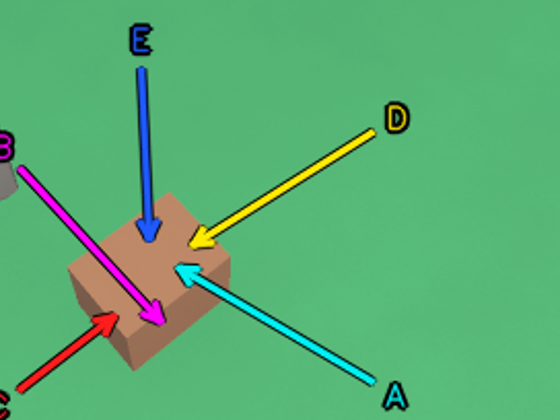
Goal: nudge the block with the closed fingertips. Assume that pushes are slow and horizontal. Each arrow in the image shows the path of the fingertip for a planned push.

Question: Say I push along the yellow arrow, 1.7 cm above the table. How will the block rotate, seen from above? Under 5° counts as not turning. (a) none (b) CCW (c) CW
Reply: a
